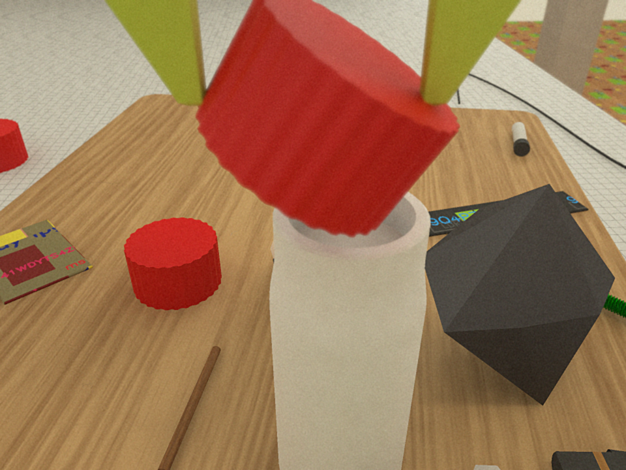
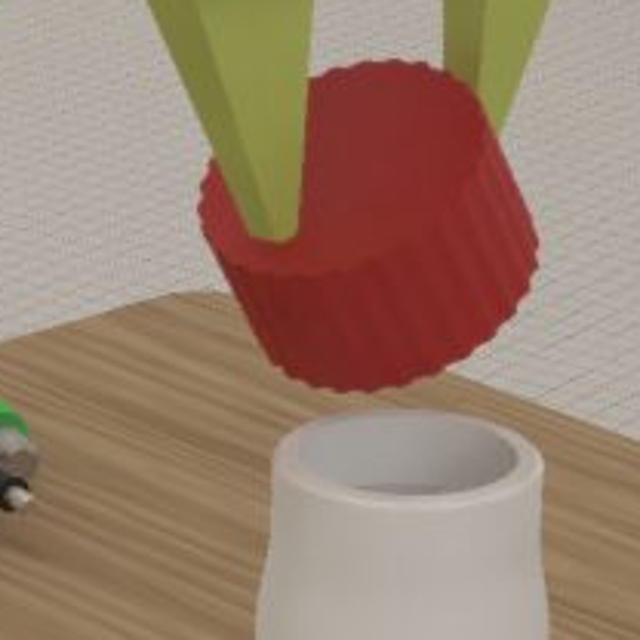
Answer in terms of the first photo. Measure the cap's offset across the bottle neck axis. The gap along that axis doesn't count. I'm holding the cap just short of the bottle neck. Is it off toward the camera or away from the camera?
It's off toward the camera.

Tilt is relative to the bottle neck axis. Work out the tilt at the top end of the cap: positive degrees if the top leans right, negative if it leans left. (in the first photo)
+32°

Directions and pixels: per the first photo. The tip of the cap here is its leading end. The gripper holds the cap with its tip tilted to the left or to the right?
The tip is tilted to the left.

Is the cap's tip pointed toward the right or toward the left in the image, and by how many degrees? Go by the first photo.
Toward the left, 32°

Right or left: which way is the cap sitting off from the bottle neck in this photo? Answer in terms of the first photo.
left
